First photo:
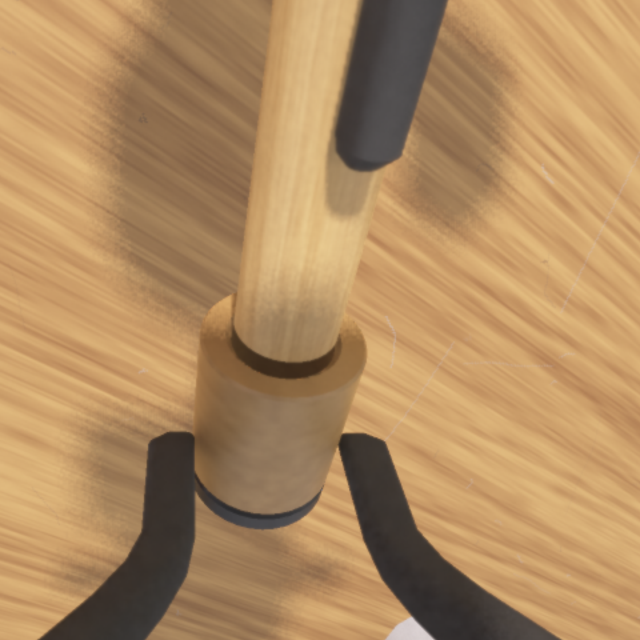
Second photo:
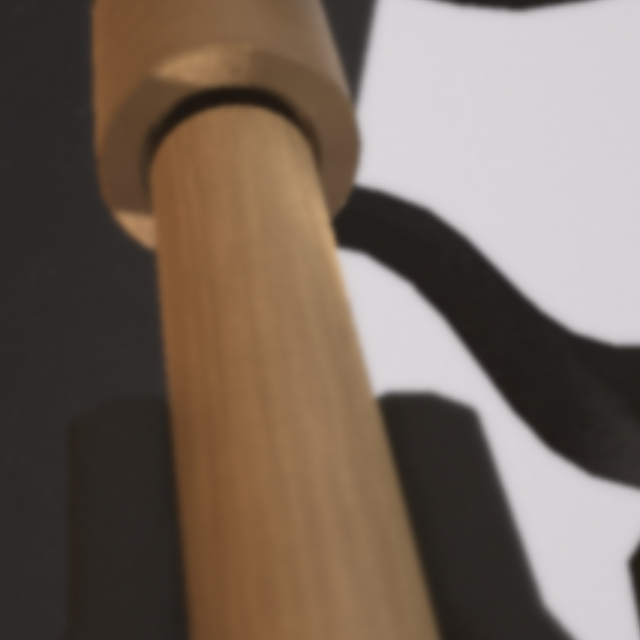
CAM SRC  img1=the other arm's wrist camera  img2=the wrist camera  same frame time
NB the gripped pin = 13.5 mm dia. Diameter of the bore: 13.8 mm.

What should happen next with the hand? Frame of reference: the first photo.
It's lined up and straight, so push it straight in.
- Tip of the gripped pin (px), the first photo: [285, 325]
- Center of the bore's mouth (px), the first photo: [283, 337]
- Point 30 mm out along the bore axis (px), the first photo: [329, 110]
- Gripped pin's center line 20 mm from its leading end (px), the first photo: [314, 184]
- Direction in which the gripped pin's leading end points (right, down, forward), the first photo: [-0.05, 0.69, 0.72]
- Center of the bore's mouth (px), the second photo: [229, 163]
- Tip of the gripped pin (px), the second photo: [232, 176]
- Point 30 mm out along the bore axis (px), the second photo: [271, 406]
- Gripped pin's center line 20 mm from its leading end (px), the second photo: [258, 330]
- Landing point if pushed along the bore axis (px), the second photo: [229, 163]
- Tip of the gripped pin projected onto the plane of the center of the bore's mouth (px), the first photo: [283, 337]
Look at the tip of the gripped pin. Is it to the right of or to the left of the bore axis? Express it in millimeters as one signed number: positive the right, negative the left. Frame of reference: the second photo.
0
